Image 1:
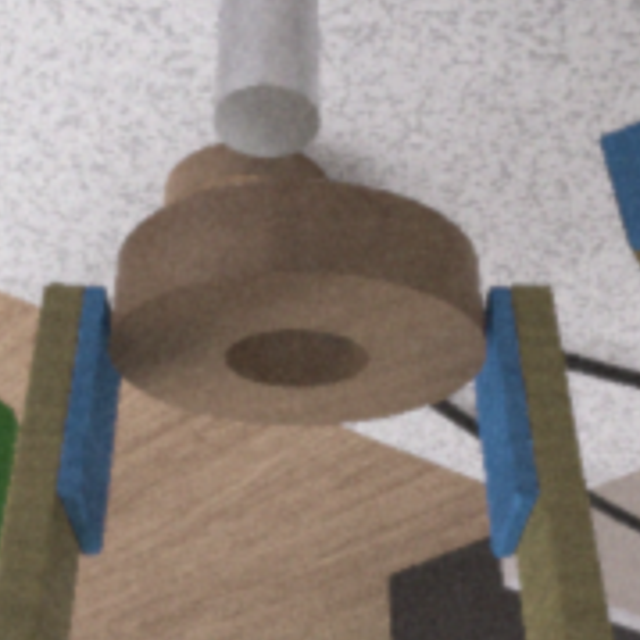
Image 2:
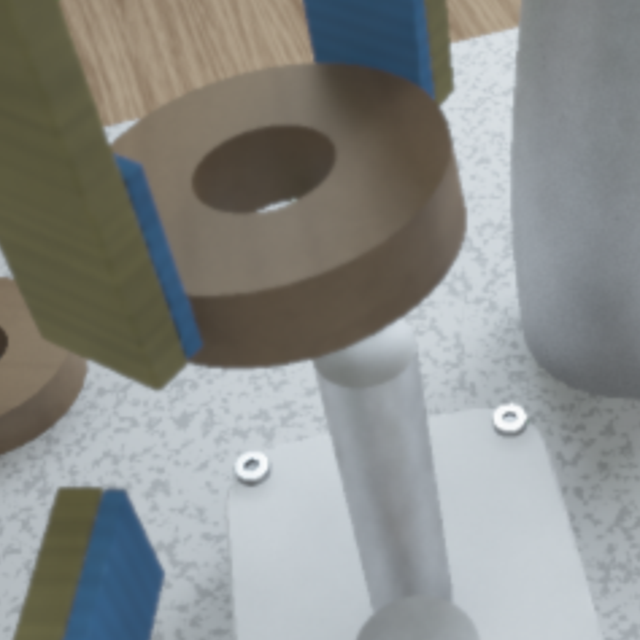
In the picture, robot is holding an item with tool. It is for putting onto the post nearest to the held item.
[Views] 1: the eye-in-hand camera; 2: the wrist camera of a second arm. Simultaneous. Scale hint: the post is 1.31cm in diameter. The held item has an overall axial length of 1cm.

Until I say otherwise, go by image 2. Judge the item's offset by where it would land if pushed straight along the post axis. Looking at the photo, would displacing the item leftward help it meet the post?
No

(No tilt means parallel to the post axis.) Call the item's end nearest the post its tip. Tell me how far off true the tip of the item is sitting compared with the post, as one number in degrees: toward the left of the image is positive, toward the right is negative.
-4°

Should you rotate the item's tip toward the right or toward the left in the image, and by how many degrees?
Toward the left, 4°

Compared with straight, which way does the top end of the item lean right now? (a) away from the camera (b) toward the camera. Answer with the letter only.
a

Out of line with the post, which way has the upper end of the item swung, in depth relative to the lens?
Away from the lens

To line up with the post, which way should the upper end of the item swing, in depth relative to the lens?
Toward the lens
